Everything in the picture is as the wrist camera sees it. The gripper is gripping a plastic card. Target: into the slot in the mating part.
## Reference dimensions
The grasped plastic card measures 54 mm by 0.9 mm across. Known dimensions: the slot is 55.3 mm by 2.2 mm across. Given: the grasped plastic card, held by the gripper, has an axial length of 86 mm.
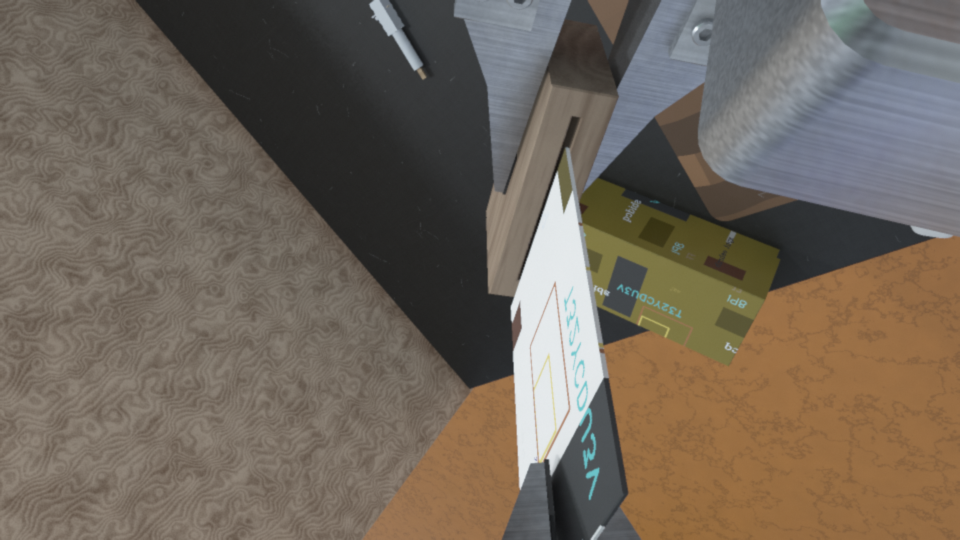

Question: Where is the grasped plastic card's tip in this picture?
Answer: (537, 235)
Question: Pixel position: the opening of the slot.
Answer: (545, 207)
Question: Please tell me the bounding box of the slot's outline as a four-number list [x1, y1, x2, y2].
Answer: [517, 117, 580, 281]
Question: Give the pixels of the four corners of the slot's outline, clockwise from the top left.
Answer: (571, 117), (580, 119), (524, 281), (517, 280)
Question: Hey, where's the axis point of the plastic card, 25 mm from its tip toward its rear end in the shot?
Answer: (543, 306)
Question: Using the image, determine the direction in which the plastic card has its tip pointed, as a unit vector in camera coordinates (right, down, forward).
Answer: [0.00, -0.69, 0.73]
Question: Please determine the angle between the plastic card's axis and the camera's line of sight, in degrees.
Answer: 40.8
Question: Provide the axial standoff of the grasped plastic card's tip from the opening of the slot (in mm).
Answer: 10.3
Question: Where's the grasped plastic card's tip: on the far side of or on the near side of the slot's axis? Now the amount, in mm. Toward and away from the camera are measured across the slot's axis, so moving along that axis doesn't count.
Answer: 0.3 mm to the far side
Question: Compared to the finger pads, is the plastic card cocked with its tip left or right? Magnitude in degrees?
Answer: 0.5 degrees right
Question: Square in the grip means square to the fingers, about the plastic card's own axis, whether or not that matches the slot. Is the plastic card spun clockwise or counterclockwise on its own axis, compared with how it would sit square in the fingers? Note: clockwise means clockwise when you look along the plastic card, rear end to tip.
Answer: clockwise
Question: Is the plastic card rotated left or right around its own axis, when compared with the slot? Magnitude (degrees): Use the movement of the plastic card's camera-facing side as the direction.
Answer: 0.0 degrees
